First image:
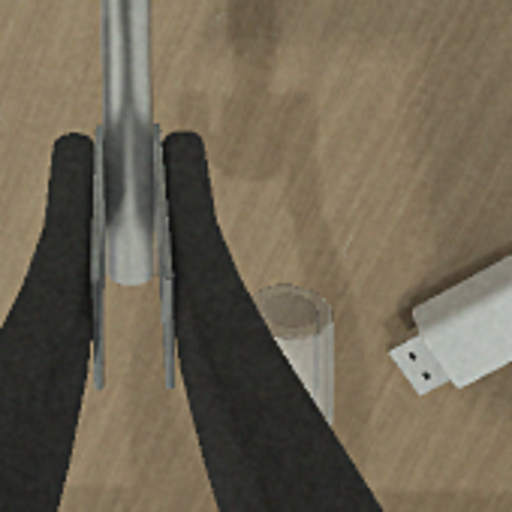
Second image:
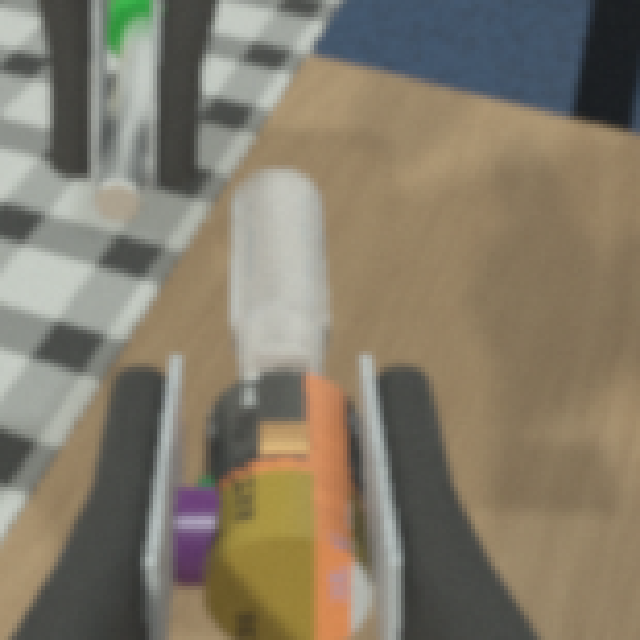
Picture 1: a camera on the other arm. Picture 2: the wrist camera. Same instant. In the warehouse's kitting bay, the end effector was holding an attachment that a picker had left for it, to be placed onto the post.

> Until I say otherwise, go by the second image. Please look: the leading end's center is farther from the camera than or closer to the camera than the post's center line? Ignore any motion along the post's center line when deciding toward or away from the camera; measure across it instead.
closer
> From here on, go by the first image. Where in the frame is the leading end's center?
(289, 309)
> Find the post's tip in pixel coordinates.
(130, 272)
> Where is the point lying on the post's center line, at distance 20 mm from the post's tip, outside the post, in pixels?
(133, 415)
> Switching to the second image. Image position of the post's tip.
(117, 202)
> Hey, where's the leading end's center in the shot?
(277, 203)
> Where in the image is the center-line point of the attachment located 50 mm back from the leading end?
(285, 533)
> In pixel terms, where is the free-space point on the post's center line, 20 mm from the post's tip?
(100, 306)
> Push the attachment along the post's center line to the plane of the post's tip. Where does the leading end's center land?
(276, 189)
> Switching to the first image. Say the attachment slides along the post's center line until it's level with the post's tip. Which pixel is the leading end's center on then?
(289, 286)
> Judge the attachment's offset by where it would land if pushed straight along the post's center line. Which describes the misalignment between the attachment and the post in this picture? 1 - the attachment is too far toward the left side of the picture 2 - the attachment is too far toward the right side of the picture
2
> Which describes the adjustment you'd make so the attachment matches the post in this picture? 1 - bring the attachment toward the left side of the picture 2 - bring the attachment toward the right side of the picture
1
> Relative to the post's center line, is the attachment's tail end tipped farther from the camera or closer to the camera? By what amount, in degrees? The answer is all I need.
0 degrees
